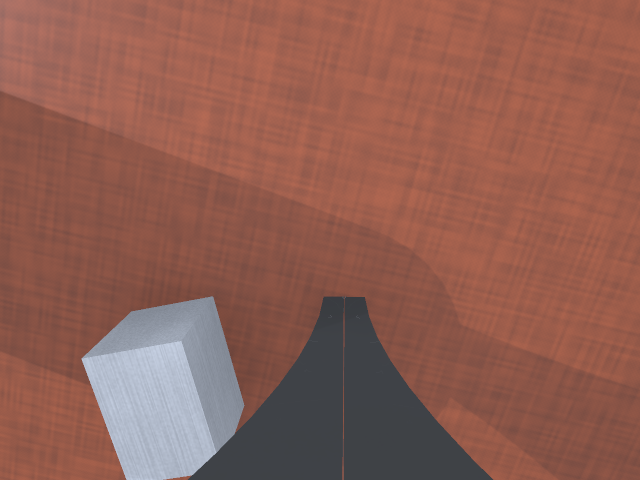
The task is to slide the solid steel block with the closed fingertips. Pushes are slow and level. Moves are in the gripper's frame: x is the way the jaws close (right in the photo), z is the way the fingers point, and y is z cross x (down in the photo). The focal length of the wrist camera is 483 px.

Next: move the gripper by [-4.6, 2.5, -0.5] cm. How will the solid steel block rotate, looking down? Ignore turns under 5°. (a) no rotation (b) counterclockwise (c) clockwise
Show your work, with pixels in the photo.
The push goes from [344, 316] to [186, 394].
In the photo, it goes mostly left.
The center of mass is at [173, 385]. Projected to the push's height, it's at [182, 370].
The push's line passes below the center of mass.
Pushing left, below the center of mass, turns it clockwise.
Answer: c
